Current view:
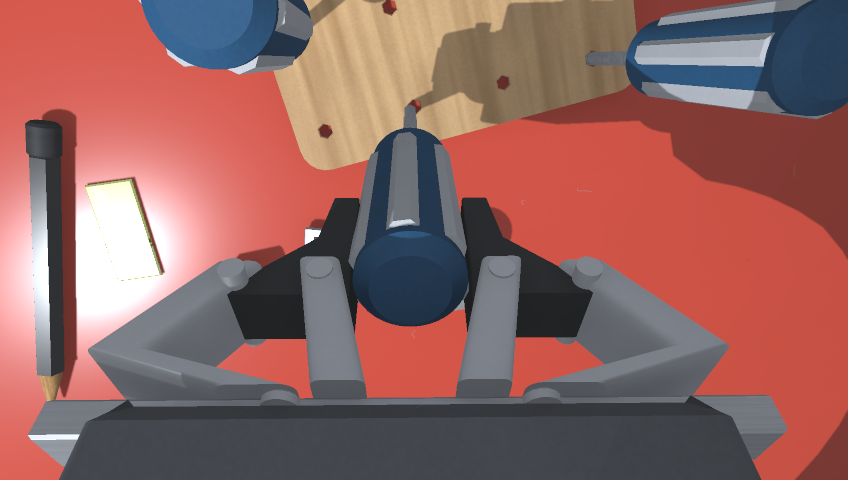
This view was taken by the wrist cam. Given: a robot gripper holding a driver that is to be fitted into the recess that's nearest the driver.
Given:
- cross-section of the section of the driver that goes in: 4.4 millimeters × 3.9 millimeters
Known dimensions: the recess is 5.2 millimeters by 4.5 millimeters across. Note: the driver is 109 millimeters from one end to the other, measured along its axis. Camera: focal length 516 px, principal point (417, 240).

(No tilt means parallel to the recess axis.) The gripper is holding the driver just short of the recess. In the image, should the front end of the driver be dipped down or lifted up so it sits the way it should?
down
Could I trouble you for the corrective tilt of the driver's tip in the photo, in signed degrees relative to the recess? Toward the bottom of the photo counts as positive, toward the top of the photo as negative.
+11°
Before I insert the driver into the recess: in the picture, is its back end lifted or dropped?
Dropped
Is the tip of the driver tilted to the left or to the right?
The tip is tilted to the right.
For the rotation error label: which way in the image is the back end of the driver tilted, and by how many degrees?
Left, 4°
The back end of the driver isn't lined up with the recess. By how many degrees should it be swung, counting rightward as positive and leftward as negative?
+4°
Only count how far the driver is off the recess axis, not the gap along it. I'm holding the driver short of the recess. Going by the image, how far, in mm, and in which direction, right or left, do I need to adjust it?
2 mm, right
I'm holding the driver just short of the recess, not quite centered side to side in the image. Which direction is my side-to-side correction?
Rightward.
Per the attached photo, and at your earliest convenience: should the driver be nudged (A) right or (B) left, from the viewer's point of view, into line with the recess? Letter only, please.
A
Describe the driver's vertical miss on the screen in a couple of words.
Too far down
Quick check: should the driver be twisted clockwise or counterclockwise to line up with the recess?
counterclockwise
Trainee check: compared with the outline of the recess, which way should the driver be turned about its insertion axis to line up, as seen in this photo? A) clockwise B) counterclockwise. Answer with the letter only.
B
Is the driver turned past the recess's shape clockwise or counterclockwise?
clockwise
